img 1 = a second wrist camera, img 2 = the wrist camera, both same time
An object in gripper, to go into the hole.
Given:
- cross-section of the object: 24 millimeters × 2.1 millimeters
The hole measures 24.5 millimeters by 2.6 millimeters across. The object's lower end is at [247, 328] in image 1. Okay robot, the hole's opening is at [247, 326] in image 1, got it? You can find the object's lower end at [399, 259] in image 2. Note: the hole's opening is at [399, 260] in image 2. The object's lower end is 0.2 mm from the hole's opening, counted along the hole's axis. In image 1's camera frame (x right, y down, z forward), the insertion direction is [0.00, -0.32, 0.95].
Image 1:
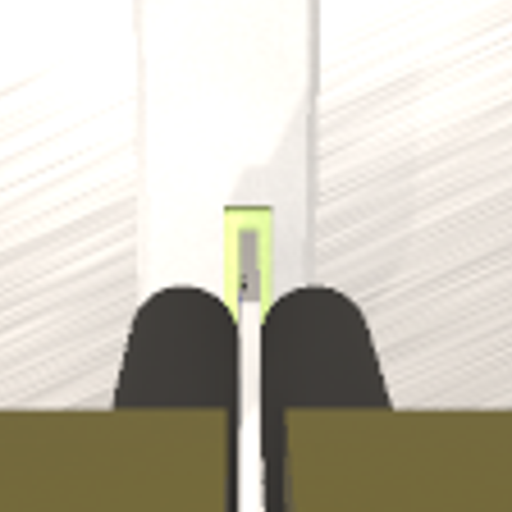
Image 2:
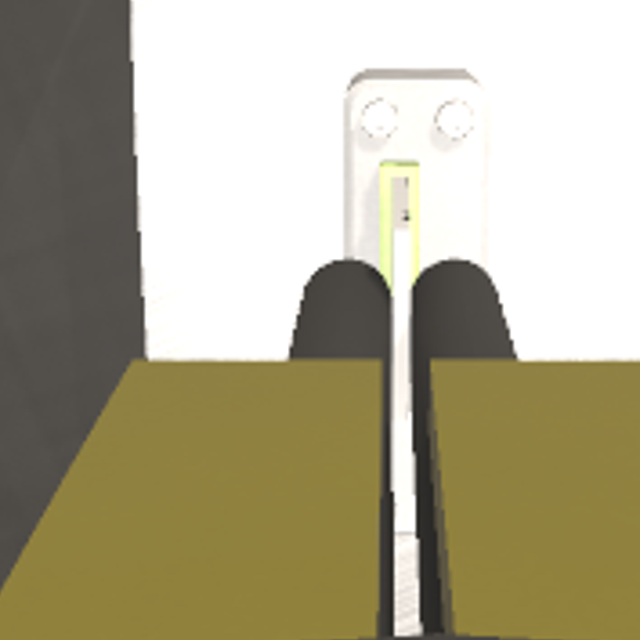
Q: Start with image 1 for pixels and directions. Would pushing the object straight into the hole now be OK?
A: Yes. It's lined up and straight, so slide it straight in.
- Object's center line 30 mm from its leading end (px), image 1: [249, 413]
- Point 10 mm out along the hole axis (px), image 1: [248, 351]
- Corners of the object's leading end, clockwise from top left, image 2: [392, 177], [407, 177], [405, 339], [391, 339]
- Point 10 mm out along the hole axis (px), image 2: [399, 279]
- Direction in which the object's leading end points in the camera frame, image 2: [0.00, -0.32, 0.95]
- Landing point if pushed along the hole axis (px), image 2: [399, 259]
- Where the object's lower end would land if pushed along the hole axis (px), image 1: [247, 328]
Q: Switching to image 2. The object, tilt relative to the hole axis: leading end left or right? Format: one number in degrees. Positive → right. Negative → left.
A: 0
